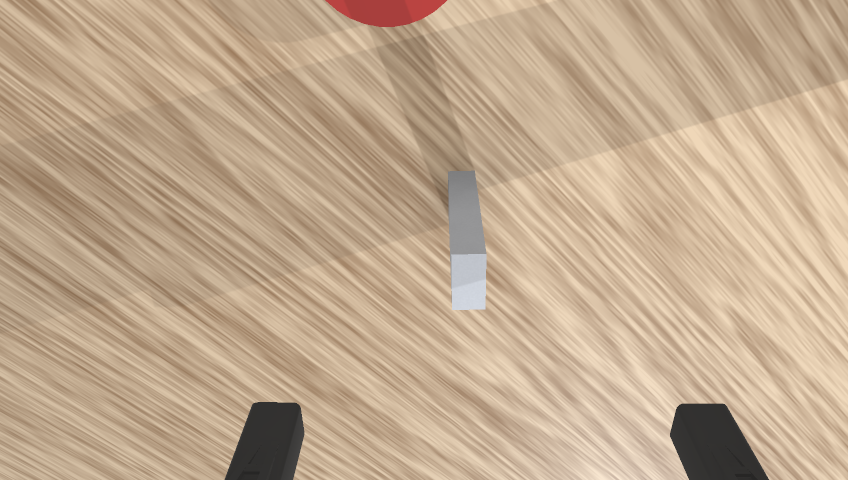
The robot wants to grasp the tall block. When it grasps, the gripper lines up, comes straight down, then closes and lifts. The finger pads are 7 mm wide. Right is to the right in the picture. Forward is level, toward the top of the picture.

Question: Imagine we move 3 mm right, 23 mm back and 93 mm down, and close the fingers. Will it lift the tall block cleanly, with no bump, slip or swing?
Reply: Yes.

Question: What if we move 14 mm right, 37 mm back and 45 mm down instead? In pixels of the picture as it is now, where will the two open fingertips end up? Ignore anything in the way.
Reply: [389, 400] and [645, 401]

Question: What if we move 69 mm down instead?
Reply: [345, 256] and [596, 255]
